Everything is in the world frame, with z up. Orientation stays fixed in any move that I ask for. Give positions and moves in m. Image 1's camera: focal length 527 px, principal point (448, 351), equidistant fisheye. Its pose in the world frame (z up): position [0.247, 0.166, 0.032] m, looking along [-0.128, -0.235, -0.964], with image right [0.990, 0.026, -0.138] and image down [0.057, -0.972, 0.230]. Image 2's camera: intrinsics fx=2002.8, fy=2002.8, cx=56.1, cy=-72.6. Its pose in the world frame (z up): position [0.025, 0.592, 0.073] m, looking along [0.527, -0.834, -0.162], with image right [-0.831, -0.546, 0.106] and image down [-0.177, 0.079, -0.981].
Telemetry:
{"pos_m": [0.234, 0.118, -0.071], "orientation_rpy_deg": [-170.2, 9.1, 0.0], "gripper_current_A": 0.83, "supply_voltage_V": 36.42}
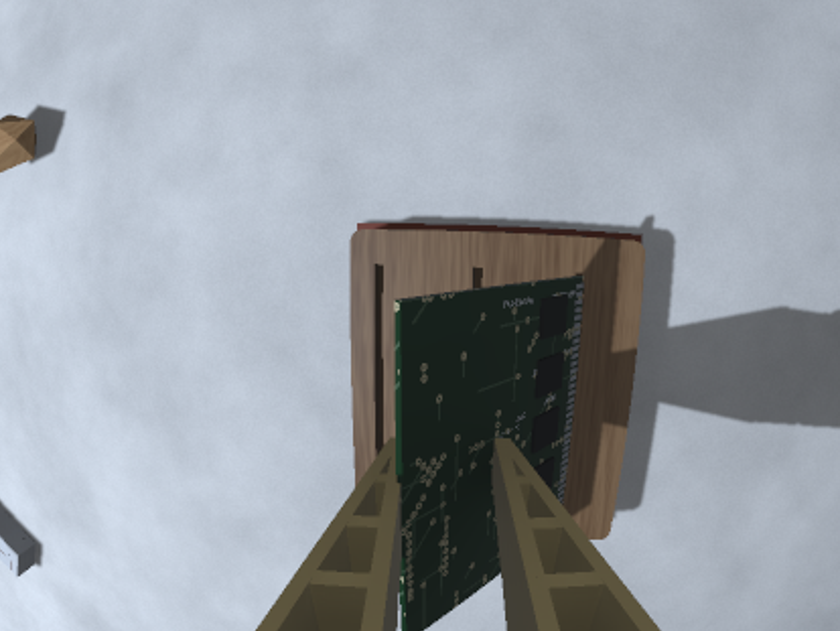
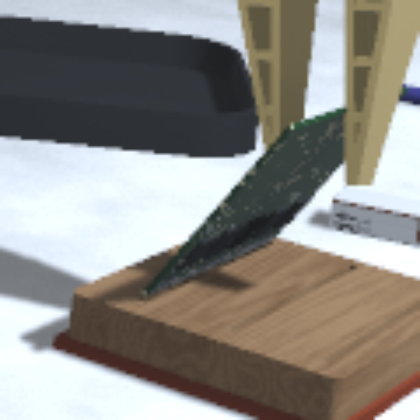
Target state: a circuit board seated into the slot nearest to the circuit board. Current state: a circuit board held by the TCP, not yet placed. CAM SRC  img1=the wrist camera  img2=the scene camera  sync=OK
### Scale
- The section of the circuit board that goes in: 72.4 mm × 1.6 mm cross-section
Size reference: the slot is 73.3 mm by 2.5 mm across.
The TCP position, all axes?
[0.234, 0.118, -0.071]
